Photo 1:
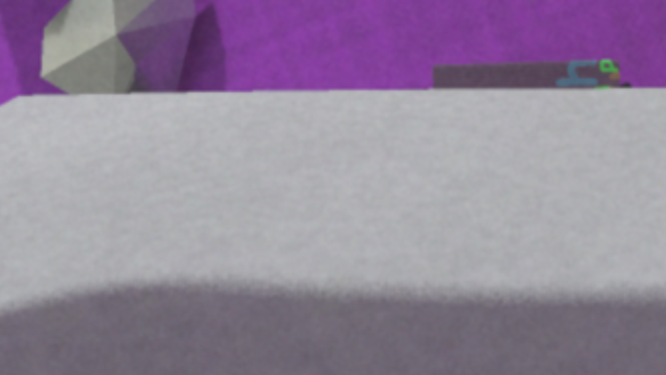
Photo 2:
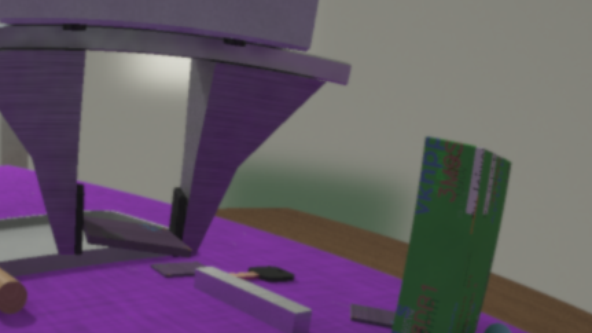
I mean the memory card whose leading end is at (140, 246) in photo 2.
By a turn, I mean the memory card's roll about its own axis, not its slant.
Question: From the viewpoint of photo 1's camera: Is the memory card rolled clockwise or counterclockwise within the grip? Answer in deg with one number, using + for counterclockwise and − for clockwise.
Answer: 7
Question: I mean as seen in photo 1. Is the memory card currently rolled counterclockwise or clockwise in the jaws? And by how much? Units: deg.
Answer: counterclockwise, 7°
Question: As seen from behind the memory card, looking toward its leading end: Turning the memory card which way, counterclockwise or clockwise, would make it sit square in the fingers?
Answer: clockwise
